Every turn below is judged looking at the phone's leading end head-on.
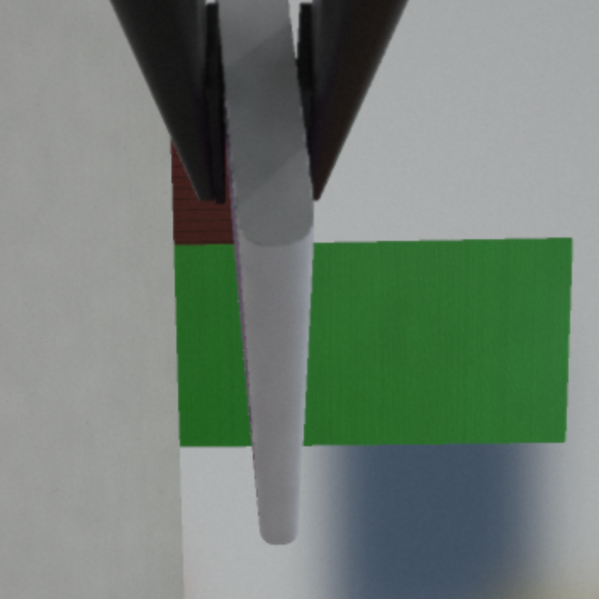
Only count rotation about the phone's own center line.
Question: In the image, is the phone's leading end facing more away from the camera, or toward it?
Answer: Away
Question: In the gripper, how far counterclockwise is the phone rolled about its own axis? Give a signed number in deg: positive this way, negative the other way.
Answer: -5.0
